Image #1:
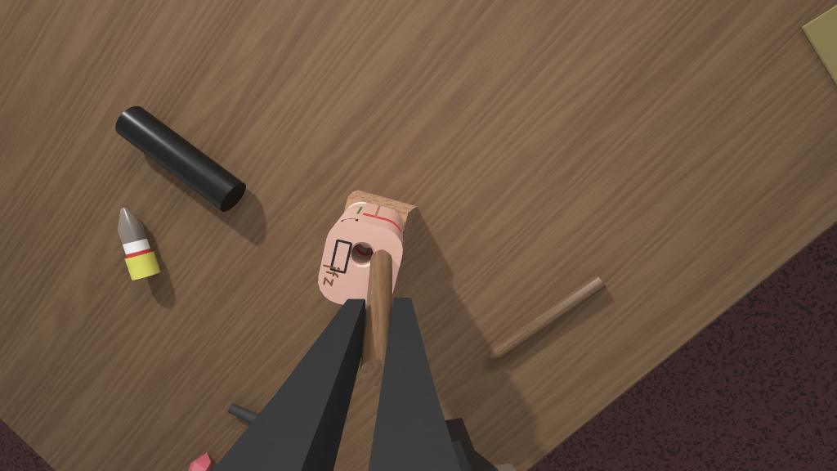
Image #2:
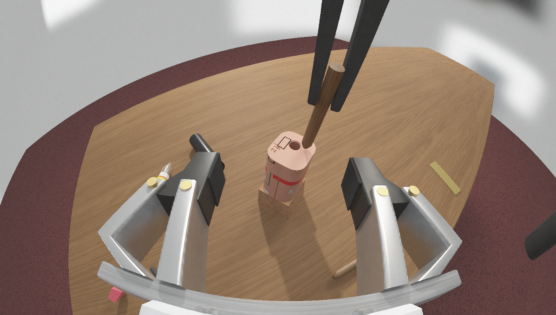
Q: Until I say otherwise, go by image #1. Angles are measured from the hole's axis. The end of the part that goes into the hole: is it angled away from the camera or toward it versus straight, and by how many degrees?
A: Toward the camera, 9°
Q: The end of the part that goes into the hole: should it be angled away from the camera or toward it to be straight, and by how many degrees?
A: Away from the camera, 9°
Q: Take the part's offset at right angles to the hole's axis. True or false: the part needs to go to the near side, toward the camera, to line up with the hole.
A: False
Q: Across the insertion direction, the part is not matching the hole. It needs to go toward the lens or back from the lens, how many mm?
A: Back from the lens, 3 mm.
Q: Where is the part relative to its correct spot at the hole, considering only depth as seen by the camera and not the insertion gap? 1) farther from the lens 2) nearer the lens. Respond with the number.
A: 2
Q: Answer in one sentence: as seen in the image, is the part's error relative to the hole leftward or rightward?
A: Its error is rightward.
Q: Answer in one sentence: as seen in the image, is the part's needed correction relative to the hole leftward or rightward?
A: Its needed correction is leftward.
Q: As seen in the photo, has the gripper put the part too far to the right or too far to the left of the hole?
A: It has put it too far to the right.
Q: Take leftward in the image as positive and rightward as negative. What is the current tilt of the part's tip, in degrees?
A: 5°
